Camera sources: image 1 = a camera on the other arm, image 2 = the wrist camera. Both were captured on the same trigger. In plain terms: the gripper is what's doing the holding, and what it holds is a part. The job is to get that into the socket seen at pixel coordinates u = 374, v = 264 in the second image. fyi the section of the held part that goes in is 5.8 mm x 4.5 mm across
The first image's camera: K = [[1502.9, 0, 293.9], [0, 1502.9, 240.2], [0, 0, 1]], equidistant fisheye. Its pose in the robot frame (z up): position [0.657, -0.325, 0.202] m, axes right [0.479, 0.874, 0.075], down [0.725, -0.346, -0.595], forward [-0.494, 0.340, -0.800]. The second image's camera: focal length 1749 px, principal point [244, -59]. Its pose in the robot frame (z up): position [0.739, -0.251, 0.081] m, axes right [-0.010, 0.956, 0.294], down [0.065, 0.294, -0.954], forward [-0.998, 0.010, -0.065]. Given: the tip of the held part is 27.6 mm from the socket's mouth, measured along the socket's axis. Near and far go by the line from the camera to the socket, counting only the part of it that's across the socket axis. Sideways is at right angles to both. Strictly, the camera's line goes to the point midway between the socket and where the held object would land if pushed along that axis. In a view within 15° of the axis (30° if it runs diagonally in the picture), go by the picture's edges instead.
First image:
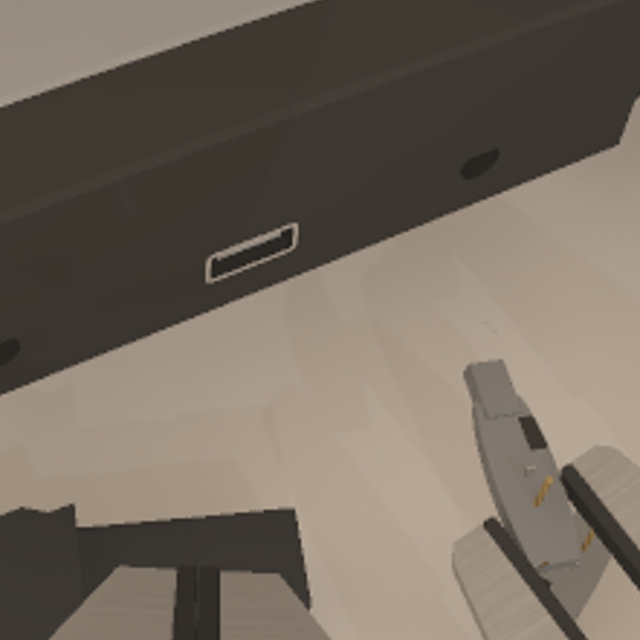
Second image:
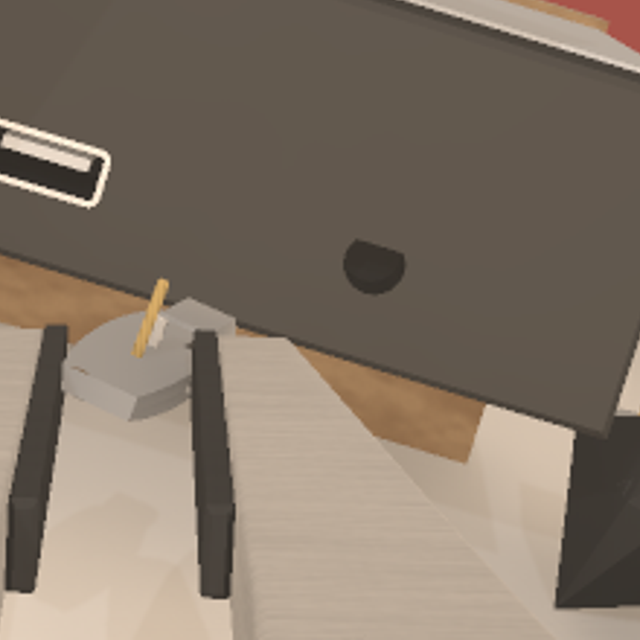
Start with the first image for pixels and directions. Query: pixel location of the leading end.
[483, 368]
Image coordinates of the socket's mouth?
[480, 162]
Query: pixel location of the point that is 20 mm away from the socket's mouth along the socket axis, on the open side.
[558, 265]
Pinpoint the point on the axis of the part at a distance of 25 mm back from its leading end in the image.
[542, 532]
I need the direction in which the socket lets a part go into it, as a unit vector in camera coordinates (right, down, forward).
[-0.48, -0.73, 0.49]
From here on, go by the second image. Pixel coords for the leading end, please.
[206, 324]
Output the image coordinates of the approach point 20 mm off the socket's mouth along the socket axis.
[388, 316]
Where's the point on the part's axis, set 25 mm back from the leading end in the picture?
[116, 379]
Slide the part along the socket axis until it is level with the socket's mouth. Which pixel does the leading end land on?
[214, 250]
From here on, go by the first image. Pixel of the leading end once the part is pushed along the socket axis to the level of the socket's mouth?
[377, 217]
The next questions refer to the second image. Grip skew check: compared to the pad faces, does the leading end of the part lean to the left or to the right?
right
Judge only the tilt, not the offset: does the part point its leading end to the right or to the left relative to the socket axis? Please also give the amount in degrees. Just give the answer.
right, 14°
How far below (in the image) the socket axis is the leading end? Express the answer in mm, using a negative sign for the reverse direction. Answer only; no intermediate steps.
-1
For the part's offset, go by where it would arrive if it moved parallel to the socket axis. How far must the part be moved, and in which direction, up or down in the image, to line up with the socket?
1 mm down
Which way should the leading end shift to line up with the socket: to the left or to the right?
right
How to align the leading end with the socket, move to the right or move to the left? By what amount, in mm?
right, 17 mm
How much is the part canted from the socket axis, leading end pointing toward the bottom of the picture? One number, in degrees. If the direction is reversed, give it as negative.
6
